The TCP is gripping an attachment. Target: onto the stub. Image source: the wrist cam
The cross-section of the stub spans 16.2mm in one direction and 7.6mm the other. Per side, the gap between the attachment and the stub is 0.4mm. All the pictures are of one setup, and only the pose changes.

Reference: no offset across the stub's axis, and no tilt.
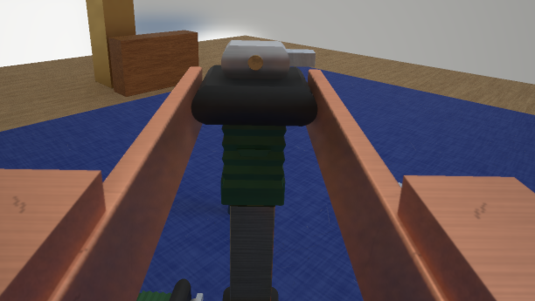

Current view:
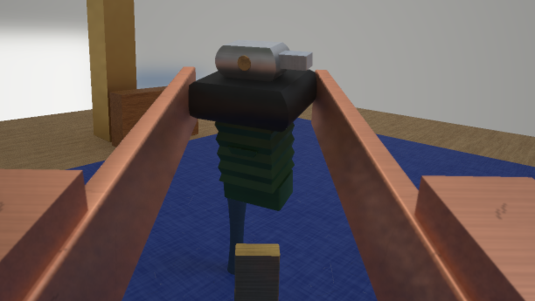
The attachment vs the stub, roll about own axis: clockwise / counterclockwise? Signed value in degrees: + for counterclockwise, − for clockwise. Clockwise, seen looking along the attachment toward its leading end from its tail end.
-26

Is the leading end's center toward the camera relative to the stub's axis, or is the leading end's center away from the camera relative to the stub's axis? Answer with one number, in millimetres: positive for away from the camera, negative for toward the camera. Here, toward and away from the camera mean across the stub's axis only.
2.7

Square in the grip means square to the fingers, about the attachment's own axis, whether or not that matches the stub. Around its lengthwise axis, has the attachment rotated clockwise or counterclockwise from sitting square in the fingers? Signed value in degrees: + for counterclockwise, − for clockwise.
-26

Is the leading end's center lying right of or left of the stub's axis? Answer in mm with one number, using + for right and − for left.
0.0
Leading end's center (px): [258, 194]
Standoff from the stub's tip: 20.2 mm

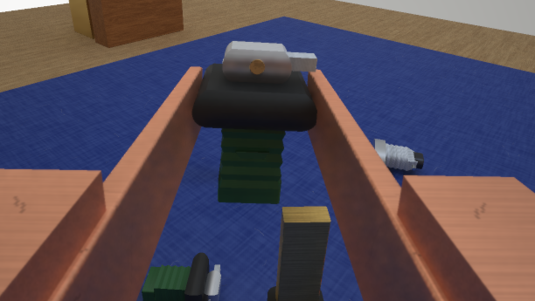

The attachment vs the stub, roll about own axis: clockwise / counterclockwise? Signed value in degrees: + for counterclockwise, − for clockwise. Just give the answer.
-1

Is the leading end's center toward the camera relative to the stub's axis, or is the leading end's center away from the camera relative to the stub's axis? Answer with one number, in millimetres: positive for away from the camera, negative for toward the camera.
7.9

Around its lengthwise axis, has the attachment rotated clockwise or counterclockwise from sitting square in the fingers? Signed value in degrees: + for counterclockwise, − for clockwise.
1

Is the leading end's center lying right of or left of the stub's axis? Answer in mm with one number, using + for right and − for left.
-21.1
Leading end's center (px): [248, 192]
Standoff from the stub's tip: 0.9 mm

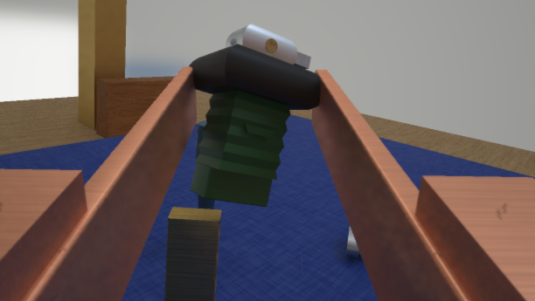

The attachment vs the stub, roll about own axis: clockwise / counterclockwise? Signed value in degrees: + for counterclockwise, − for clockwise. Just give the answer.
26

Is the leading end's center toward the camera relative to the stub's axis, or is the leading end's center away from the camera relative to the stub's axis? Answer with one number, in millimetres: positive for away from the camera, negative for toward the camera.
-1.8

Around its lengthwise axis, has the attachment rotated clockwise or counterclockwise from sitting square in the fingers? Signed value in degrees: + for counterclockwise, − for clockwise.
29

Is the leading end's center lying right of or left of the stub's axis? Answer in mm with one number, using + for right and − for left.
10.1
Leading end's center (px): [228, 198]
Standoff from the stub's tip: 6.4 mm

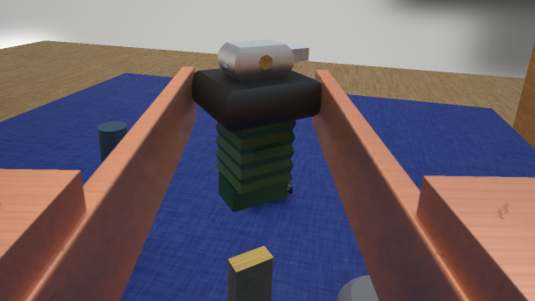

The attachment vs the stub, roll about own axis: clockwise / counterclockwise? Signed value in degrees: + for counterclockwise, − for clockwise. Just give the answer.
0

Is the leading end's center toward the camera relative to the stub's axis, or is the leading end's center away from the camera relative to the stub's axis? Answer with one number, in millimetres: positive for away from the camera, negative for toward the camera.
0.3

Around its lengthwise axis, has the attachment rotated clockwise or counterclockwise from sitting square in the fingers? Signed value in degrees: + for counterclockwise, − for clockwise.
28

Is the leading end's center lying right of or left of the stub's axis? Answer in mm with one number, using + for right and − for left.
0.3
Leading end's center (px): [253, 194]
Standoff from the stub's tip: 28.0 mm

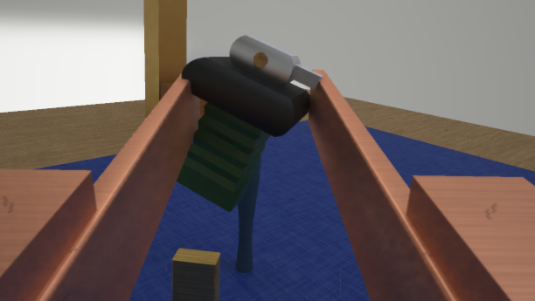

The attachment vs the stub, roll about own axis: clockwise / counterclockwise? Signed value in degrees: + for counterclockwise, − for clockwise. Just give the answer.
-10

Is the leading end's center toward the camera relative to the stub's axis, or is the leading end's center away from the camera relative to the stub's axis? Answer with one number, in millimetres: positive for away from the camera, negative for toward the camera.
-0.9

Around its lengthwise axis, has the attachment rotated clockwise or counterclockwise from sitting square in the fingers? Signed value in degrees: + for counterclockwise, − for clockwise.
-19

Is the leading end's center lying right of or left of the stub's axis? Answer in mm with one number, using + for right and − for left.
4.5
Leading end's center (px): [210, 190]
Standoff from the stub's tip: 26.4 mm

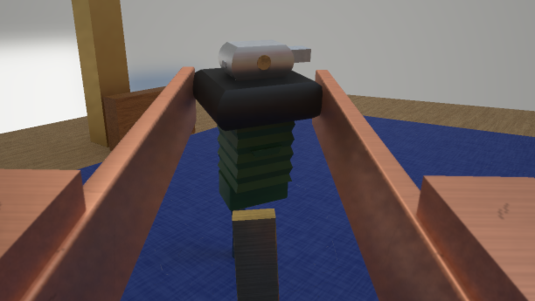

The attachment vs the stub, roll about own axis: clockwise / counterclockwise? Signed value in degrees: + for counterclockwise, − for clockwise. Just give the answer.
22

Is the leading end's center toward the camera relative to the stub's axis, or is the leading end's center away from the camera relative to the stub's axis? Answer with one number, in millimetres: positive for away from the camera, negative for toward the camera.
-3.4

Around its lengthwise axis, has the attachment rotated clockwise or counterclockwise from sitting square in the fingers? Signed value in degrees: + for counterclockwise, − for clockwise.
23

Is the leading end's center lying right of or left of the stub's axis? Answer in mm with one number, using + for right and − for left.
0.1
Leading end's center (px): [252, 194]
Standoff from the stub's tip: 9.5 mm
